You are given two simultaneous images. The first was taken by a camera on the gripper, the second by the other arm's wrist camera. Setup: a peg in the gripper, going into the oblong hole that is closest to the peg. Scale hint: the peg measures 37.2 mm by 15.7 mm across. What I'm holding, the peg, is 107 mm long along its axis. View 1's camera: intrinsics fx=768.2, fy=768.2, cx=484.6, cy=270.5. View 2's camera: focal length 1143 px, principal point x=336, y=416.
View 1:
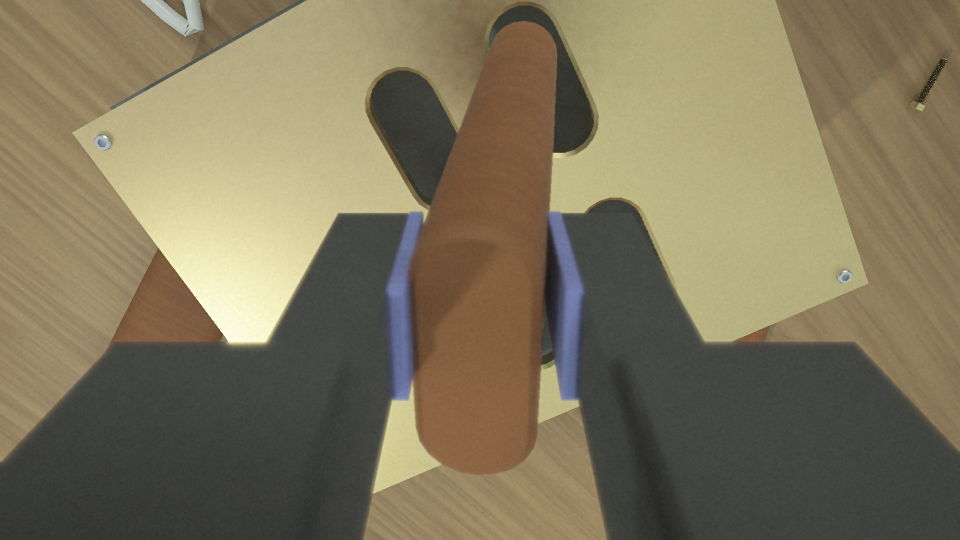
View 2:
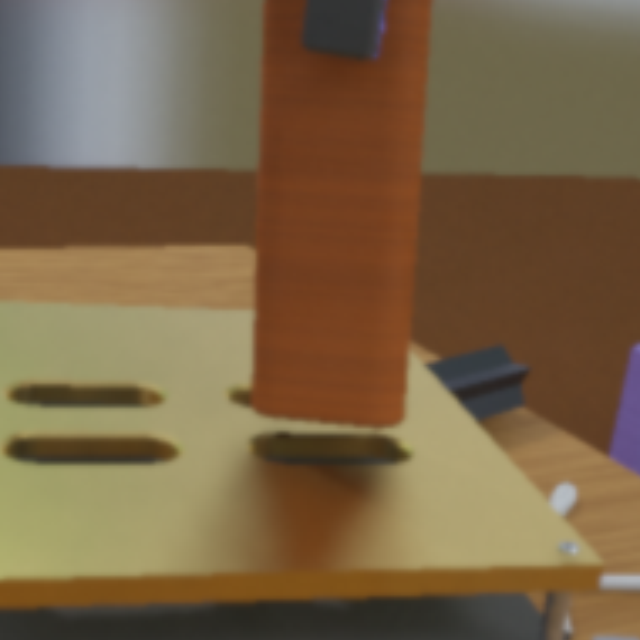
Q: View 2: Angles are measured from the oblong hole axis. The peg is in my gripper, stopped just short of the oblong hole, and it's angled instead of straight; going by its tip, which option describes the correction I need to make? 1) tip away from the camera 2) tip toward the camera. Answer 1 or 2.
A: 1
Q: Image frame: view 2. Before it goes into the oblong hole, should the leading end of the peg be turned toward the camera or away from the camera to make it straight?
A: away
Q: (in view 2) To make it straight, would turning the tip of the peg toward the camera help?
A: No
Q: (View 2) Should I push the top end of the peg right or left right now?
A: Right
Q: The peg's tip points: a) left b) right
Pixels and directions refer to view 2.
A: b
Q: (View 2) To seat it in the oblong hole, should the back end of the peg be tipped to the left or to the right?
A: right
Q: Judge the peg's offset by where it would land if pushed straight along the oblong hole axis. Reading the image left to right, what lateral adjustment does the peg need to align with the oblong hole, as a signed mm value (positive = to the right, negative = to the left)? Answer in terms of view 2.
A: +1.8 mm
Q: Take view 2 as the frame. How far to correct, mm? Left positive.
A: -1.8 mm
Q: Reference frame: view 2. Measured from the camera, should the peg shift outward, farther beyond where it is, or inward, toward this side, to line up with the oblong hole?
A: Inward
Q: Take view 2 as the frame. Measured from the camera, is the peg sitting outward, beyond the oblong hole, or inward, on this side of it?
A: Outward
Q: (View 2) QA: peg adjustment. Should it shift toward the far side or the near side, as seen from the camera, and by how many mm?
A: Near side, 5.7 mm
